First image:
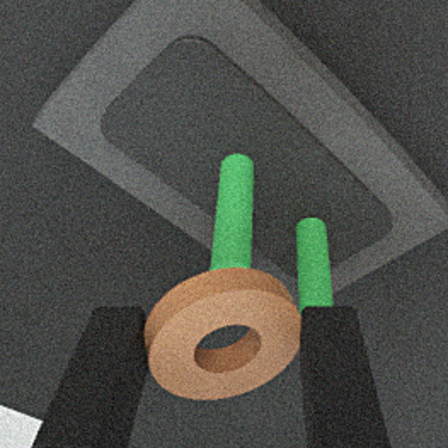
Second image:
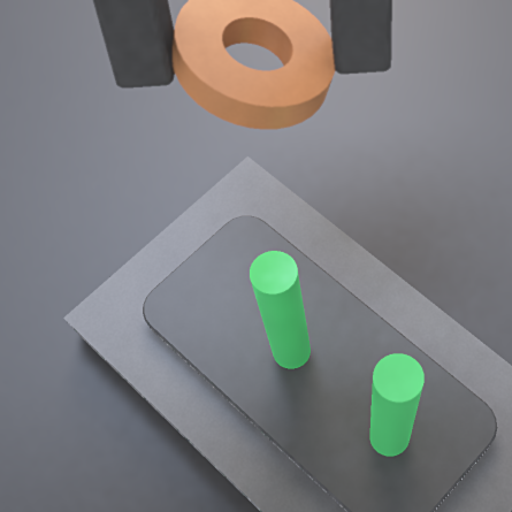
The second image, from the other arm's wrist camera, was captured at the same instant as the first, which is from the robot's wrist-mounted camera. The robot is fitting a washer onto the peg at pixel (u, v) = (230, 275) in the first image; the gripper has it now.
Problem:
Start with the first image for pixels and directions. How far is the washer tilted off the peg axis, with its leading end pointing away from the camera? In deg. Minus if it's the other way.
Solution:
5
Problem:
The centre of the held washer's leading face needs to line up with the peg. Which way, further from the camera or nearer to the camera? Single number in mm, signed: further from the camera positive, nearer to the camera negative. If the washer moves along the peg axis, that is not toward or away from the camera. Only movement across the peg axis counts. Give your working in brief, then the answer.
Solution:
The first image: leading end at (219, 326), peg at (230, 275)
The second image: leading end at (252, 68), peg at (273, 272)
Let g be the gap along the axis, d the offset away from the first image's camera, and s the offset to the right in the first image
s ≈ -1.5 mm
In the first image it looks 9.2 mm out along the axis: 0.72 g + 0.69 d = 9.2
In the second image it looks 35.7 mm out along the axis: 0.46 g - 0.86 d - 0.23 s = 35.7
Solving: g = 34.5 mm, d = -22.7 mm
Answer: 22.7
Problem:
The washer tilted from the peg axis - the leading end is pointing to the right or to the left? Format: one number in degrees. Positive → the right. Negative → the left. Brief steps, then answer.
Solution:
Leading end at (219, 326)
10 mm back along its center line: (234, 367)
If it were straight, that would be at (216, 371)
The difference has a component of 17.2 px to the right
At about 5.88 px/mm, that's 17.2 / 5.88 = 2.9 mm
Its back end leans asin(2.9 / 10) = 17° that way, so its leading end points to the left
Answer: -17
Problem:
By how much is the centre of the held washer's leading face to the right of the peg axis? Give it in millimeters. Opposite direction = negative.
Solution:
-1.5
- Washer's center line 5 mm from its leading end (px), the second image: (257, 47)
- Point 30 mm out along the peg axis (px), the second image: (255, 192)
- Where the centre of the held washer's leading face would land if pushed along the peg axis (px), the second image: (272, 179)
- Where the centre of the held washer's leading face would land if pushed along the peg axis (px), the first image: (228, 204)
